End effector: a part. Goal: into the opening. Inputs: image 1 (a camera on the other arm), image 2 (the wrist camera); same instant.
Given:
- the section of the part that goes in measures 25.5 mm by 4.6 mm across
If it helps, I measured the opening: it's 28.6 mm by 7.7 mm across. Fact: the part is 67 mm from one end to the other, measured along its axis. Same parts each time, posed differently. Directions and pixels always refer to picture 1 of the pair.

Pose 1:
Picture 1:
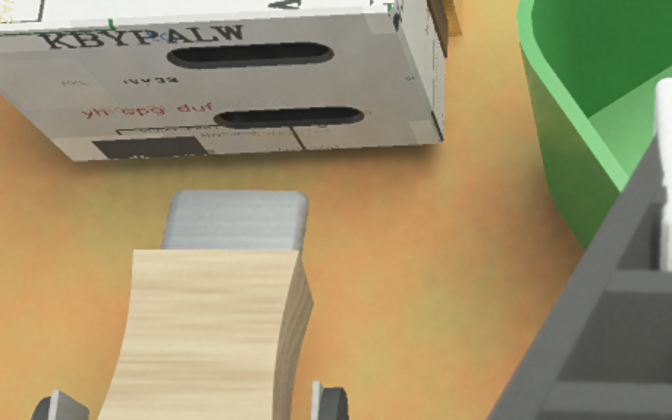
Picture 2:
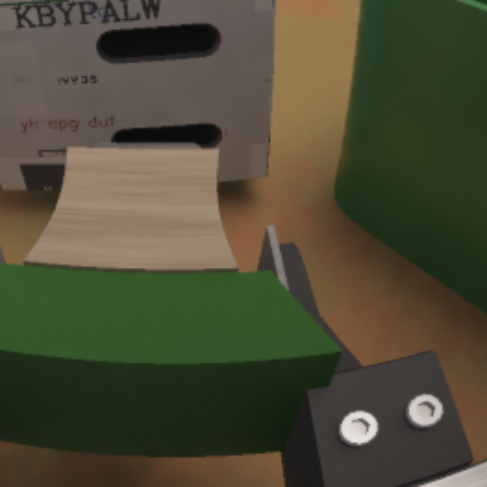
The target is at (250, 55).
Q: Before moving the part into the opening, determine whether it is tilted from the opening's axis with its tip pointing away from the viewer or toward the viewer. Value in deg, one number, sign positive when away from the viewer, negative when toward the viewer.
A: 11
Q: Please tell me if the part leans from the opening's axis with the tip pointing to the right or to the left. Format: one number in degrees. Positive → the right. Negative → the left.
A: 5
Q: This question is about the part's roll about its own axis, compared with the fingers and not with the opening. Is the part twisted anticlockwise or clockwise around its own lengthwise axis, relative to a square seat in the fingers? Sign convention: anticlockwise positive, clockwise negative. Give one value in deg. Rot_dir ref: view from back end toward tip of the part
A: 0
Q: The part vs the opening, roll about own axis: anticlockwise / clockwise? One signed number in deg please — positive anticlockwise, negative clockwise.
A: -4
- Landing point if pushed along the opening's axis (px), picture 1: (250, 90)

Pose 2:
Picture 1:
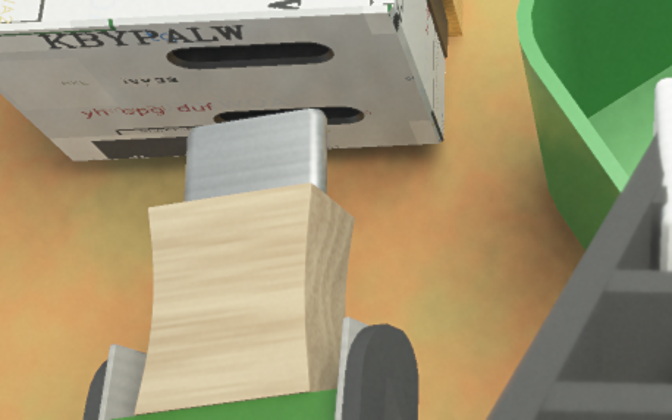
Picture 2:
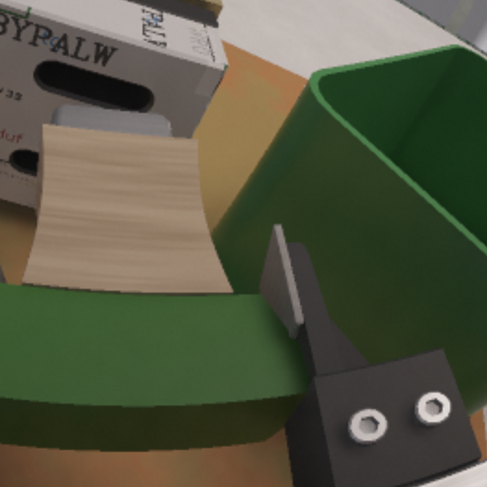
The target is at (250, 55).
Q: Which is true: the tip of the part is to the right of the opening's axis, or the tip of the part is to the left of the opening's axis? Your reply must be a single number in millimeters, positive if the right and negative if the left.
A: 2.1
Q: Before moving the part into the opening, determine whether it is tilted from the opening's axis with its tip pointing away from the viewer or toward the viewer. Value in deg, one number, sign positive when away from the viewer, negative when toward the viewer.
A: 1
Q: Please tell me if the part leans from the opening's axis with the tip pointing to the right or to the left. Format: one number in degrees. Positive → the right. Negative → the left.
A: -3
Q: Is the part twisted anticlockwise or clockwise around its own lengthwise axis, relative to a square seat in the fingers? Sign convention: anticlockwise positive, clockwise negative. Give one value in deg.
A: -12
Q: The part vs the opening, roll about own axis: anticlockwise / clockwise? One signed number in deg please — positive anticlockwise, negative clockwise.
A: 9
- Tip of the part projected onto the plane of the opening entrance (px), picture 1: (263, 45)

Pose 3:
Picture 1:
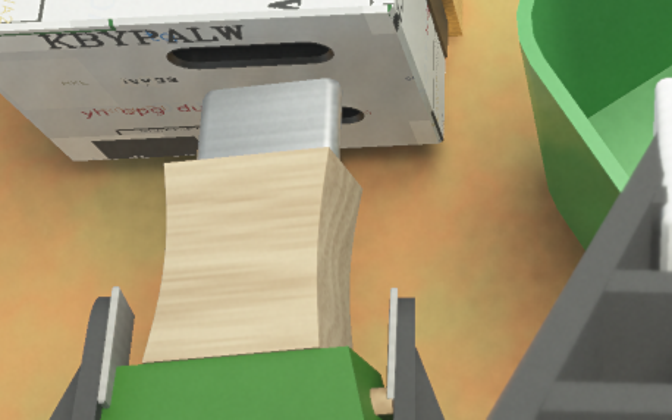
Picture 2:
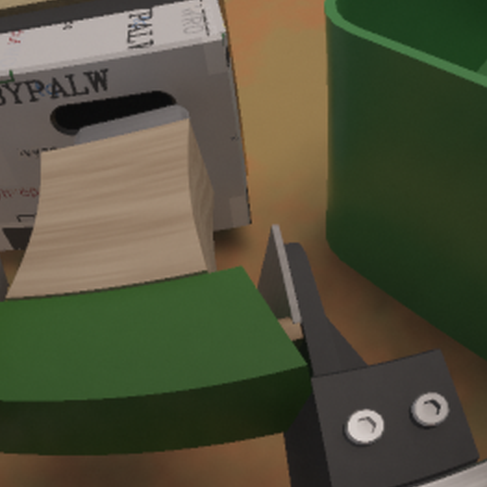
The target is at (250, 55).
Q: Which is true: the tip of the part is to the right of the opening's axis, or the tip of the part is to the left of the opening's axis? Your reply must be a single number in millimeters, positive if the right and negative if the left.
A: 4.4
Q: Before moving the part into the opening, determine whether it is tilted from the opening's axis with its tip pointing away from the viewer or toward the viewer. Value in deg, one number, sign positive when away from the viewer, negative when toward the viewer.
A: 2
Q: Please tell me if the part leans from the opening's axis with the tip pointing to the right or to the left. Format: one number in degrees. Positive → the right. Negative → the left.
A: 0
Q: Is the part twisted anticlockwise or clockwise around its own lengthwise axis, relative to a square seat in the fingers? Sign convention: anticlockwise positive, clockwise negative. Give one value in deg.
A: 16
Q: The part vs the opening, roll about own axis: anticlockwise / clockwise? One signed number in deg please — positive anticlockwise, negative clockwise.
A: 6
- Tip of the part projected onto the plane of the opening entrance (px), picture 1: (276, 48)
